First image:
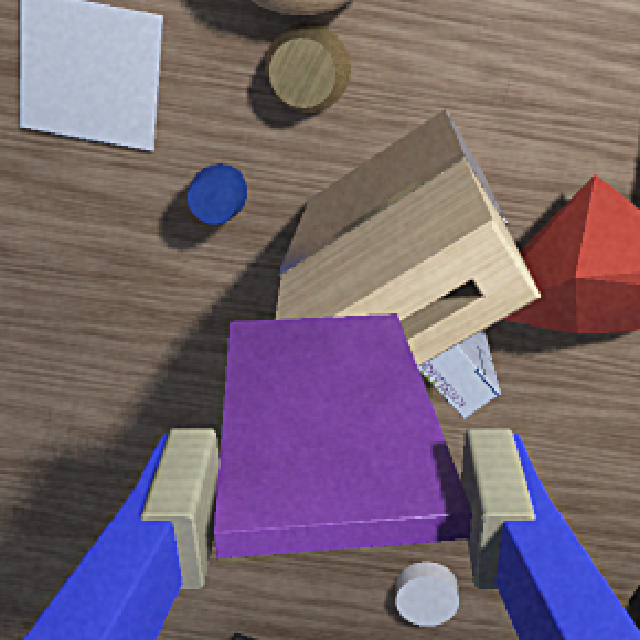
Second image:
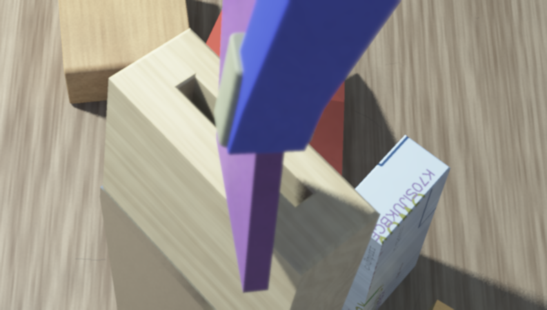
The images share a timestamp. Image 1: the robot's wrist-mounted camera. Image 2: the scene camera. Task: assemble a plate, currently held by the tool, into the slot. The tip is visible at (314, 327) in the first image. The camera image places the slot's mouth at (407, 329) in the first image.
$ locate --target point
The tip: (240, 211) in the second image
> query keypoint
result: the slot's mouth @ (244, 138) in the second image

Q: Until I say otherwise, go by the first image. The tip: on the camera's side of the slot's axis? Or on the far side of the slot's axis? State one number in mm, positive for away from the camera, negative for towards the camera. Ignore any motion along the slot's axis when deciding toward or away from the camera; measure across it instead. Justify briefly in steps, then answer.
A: The first image: tip at (314, 327), slot at (407, 329)
The second image: tip at (240, 211), slot at (244, 138)
Let g be the gap along the axis, d the offset away from the first image's camera, and s the offset to the right in the first image
s ≈ -26.9 mm
In the first image it looks -4.9 mm out along the axis: 0.49 g + 0.87 d + 0.1 s = -4.9
In the second image it looks 3.0 mm across the axis (right is positive): 0.93 d - 0.36 s = 3.0
Solving: g = 8.3 mm, d = -7.2 mm
Answer: -7.2
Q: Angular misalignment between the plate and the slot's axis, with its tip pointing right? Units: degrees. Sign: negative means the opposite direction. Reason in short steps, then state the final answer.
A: Tip at (314, 327)
50 mm back along its center line: (328, 419)
If it were straight, that would be at (309, 430)
The difference has a component of 19.7 px right
At about 4.35 px/mm, that's 19.7 / 4.35 = 4.5 mm
Its back end leans asin(4.5 / 50) = 5° that way, so its tip points left
Answer: -5
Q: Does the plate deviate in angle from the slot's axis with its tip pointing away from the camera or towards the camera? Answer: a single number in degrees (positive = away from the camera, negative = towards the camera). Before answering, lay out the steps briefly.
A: If it were straight, the plate would be seen about 29° from end-on
It's seen about 25° from end-on
Its back end leans 29 - 25 = 4° towards the camera, so its tip points away from the camera
Answer: 4
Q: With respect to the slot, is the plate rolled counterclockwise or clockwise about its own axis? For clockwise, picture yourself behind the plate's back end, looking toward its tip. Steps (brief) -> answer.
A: Across its tip, its midline runs from (231, 331) to (397, 323)
Matched to the slot, that would run from (248, 371) to (383, 281)
So it's rolled about 34° clockwise
Answer: clockwise
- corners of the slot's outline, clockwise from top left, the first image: (335, 361), (471, 280), (482, 297), (347, 376)
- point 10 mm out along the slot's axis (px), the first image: (410, 346)
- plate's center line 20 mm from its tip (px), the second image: (244, 163)
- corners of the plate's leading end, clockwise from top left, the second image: (215, 139), (239, 137), (268, 290), (242, 293)
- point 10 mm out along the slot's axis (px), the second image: (249, 117)
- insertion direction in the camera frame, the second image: [-0.14, 0.54, 0.83]
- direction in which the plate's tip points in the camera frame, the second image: [-0.07, 0.61, 0.79]
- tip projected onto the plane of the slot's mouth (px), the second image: (237, 228)
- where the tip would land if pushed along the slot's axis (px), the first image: (315, 313)
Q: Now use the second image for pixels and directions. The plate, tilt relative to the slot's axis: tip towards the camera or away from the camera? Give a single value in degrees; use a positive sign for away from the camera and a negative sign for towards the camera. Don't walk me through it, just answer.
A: -4
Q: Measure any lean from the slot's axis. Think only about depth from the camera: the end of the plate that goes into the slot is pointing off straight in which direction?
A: Toward the camera
